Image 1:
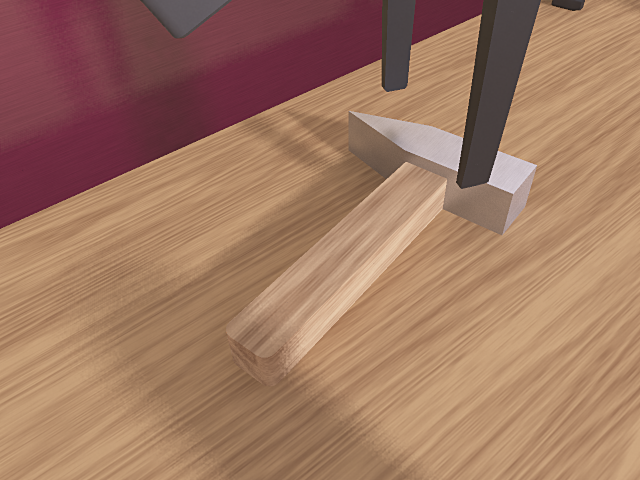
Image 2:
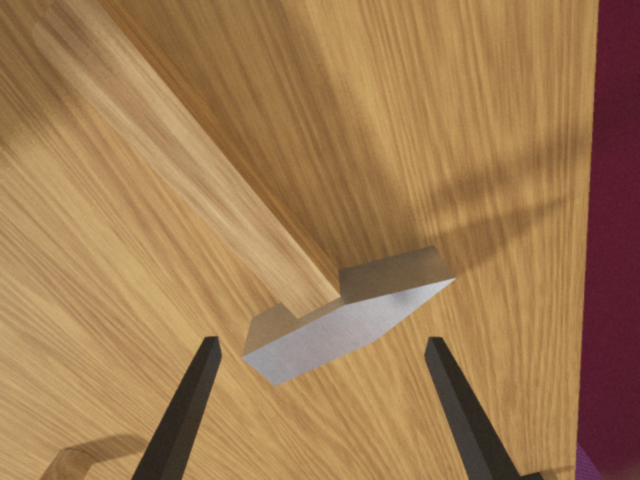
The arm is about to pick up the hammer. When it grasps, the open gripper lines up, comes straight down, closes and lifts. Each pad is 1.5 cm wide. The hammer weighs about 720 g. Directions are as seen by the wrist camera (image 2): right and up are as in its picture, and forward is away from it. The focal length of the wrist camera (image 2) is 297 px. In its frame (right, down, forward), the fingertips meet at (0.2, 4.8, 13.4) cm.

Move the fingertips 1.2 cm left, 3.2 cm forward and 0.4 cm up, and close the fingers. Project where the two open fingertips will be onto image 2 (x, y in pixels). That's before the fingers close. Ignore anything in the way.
(217, 318) and (384, 318)

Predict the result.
A finger hits the hammer on the way in.

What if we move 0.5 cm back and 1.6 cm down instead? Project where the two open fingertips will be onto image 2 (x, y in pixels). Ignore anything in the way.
(216, 386) and (430, 386)

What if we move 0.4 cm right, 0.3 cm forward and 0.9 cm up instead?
(230, 323) and (432, 323)

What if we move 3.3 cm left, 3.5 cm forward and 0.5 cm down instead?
(182, 332) and (346, 333)
